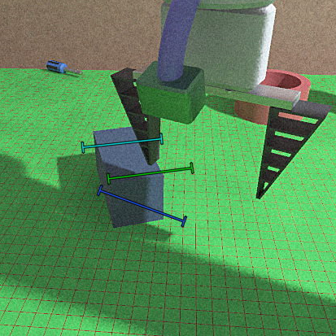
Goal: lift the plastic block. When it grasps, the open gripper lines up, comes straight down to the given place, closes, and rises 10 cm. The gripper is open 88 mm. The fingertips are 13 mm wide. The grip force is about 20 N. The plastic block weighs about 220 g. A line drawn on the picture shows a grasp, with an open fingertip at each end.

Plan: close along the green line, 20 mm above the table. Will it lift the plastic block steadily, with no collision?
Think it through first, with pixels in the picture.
Open fingertips: (108, 178) and (191, 168)
Way in: a finger hits the plastic block at (102, 150).
Answer: No.
